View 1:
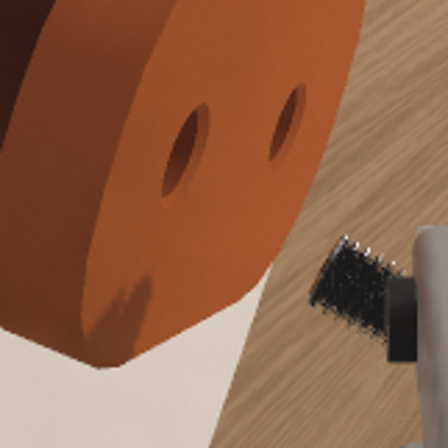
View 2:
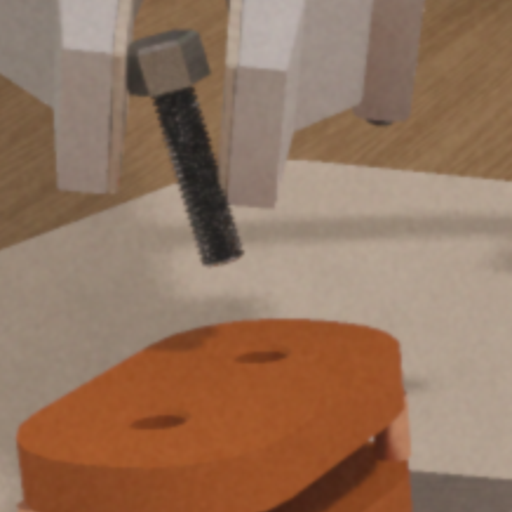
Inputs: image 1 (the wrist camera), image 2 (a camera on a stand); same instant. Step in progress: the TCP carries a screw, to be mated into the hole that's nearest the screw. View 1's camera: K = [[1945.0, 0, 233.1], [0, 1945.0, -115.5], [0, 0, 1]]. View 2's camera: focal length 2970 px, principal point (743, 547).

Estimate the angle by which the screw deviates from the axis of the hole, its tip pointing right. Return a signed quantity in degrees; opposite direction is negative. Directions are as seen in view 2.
11
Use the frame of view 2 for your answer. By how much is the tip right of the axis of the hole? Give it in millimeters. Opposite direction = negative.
-3.6
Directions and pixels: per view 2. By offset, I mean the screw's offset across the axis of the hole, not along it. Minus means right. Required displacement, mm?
-3.6 mm
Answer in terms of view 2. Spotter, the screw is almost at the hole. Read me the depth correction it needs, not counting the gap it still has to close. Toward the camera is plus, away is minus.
+2.0 mm
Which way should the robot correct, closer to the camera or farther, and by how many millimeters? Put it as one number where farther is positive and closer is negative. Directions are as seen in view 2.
-2.0 mm
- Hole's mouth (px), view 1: (186, 156)
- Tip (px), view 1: (324, 268)
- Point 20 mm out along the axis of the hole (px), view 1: (438, 250)
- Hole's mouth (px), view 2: (260, 353)
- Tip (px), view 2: (223, 259)
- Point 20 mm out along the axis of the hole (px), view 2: (246, 205)
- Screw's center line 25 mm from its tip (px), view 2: (167, 75)
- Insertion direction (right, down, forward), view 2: [0.03, 0.93, 0.36]
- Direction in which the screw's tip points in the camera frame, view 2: [0.22, 0.90, 0.36]
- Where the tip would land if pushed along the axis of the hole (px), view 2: (232, 351)
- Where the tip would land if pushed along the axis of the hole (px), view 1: (170, 209)
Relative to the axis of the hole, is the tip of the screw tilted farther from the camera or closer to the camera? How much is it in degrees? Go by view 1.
Closer, 7 degrees
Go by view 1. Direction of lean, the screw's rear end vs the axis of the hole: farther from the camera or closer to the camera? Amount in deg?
Farther, 7 degrees
